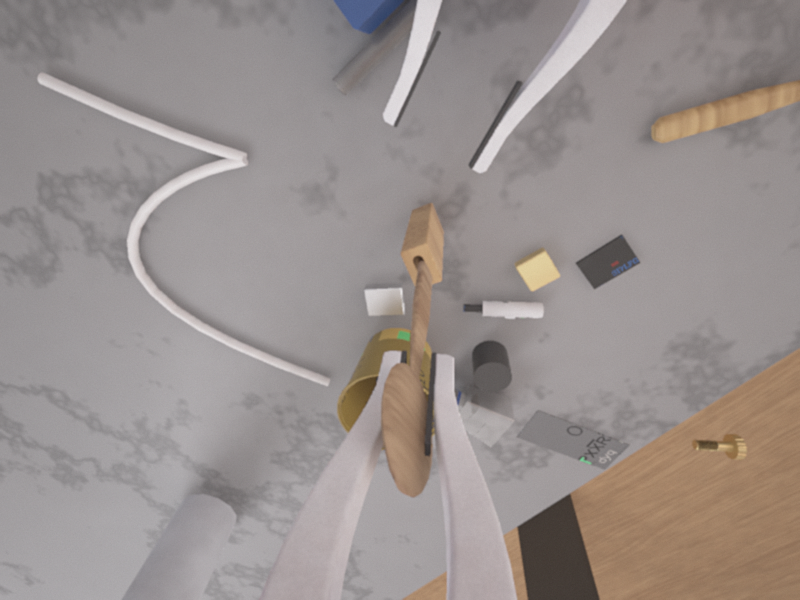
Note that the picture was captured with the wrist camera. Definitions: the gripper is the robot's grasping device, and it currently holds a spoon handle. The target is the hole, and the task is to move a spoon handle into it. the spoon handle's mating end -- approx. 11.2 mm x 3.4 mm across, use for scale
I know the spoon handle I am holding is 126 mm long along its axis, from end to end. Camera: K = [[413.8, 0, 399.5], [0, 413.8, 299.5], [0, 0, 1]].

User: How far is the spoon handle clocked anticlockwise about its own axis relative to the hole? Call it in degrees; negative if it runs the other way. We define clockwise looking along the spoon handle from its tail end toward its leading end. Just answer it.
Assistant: 4
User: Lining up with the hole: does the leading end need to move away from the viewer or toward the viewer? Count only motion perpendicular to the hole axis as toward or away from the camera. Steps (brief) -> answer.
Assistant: Leading end at x=425, y=267, hole at x=421, y=267
Gap along the axis ≈ 3.3 mm
Pushed straight in, it lands at x=426, y=264
Its miss has a component of 3.0 px toward the viewer
Scale that way ≈ 1.81 px/mm
Offset = 3.0 / 1.81 = 1.7 mm
Answer: Away
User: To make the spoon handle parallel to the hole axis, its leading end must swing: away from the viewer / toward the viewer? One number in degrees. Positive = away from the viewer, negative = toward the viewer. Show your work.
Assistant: If it were straight, the spoon handle would be seen about 25° from end-on
It's seen about 24° from end-on
Its tail end leans 25 - 24 = 1° toward the viewer, so its leading end points away from the viewer
Answer: -1
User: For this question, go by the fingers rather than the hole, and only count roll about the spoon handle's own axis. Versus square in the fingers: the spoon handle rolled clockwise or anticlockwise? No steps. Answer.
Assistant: Anticlockwise
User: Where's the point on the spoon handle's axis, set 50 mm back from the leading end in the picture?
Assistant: x=420, y=319
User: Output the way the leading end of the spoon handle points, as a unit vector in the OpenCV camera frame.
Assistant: [0.10, -0.47, 0.88]
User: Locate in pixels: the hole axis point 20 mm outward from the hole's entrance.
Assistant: x=418, y=285
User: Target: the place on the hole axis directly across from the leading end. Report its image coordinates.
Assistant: x=420, y=270
